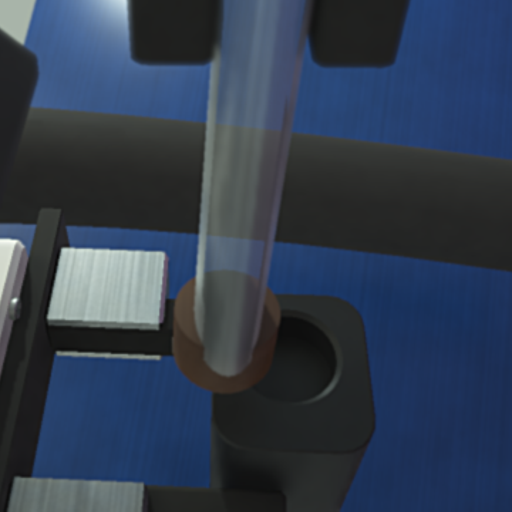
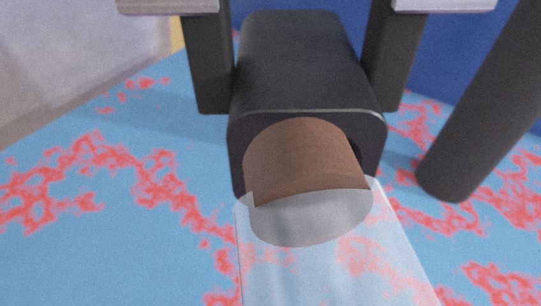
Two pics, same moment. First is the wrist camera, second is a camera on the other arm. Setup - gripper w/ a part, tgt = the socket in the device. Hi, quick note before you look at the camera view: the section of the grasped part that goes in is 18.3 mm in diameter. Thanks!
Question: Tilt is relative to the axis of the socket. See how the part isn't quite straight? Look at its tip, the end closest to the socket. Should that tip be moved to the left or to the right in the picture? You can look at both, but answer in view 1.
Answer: Right

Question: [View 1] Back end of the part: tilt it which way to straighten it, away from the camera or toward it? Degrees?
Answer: Toward the camera, 9°

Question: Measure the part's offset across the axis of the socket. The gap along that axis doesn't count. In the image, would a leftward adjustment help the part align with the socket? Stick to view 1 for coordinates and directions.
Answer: No

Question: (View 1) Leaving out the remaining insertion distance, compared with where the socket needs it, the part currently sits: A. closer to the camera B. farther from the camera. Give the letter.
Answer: A
